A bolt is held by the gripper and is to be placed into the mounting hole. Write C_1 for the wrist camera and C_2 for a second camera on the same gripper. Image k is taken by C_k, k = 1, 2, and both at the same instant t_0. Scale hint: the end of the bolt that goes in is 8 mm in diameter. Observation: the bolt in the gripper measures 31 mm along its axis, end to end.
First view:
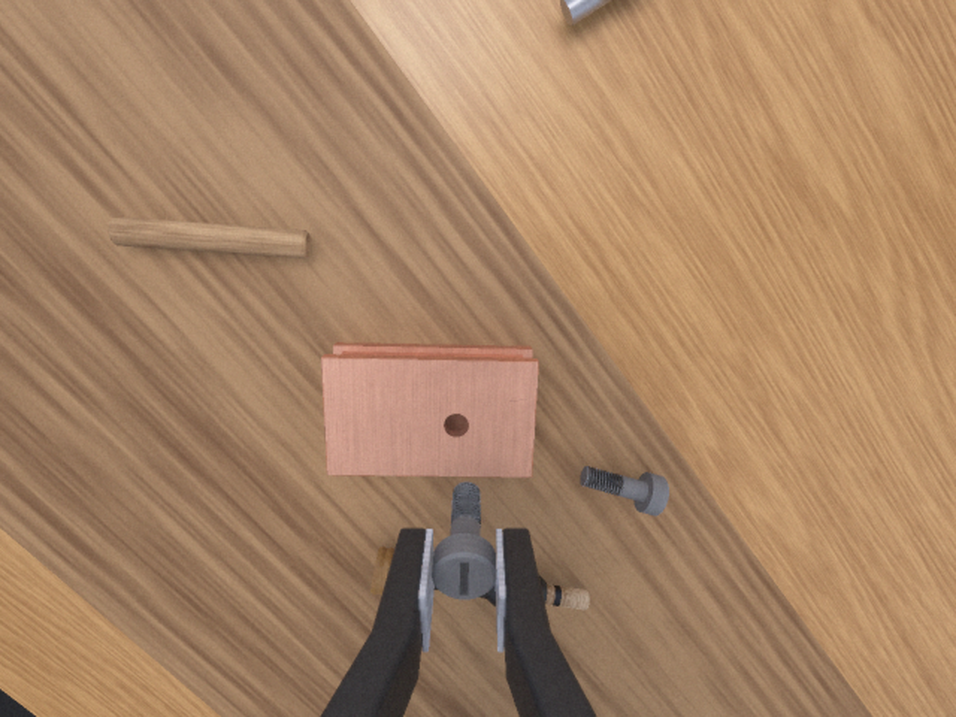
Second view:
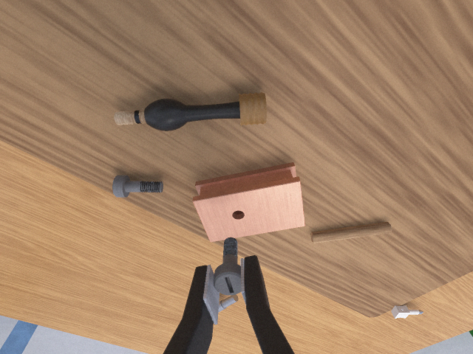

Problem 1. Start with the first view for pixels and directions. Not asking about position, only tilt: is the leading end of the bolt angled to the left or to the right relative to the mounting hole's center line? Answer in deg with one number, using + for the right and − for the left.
1.2

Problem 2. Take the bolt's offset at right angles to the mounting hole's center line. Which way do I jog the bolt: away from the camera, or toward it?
toward

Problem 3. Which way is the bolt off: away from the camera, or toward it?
away

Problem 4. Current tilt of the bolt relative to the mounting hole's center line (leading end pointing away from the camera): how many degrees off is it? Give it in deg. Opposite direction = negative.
-10.4

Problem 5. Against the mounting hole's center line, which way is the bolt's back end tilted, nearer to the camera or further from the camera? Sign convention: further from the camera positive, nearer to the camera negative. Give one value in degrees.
10.4

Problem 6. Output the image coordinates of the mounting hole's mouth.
(456, 425)

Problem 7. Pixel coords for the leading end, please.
(466, 492)

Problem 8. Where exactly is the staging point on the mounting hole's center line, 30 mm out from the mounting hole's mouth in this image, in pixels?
(454, 466)

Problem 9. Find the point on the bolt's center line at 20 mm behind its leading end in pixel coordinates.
(465, 544)

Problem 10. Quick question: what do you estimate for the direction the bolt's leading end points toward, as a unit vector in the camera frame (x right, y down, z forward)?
[0.00, -0.43, 0.90]

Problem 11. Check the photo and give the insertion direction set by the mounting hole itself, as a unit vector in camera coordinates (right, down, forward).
[-0.03, -0.26, 0.96]

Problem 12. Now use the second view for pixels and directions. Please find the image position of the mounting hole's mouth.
(238, 215)

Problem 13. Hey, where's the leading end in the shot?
(230, 242)

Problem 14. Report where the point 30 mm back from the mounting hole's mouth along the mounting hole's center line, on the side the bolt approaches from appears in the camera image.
(239, 250)

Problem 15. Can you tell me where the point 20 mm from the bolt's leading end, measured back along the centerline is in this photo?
(229, 268)

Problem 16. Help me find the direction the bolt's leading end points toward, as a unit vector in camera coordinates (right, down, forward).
[0.00, -0.43, 0.90]

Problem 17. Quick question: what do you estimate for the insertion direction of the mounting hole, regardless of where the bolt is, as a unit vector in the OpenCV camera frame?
[-0.02, -0.59, 0.81]

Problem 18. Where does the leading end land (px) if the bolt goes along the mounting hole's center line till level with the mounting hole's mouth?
(230, 207)

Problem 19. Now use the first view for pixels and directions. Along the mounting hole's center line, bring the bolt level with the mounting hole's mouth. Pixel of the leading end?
(466, 448)
